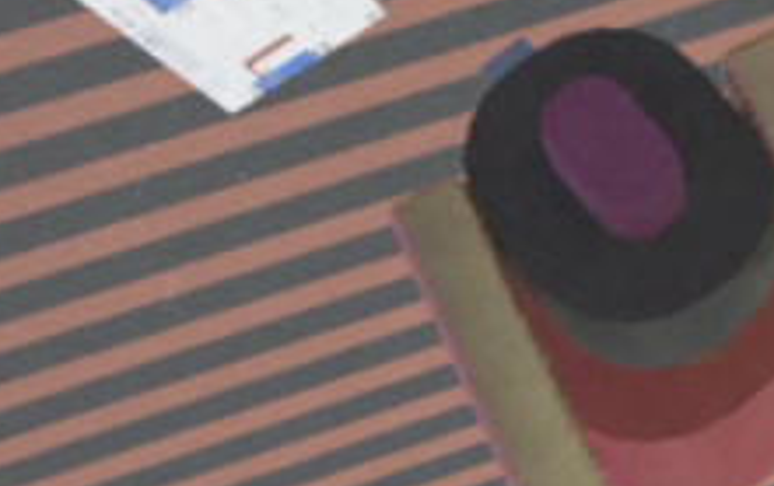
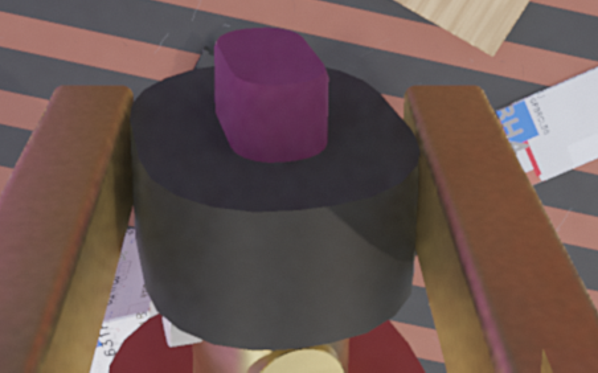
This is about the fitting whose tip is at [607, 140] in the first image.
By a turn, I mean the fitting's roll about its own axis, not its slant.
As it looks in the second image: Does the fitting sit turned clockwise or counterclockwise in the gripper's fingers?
Counterclockwise

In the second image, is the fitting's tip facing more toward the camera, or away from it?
Toward
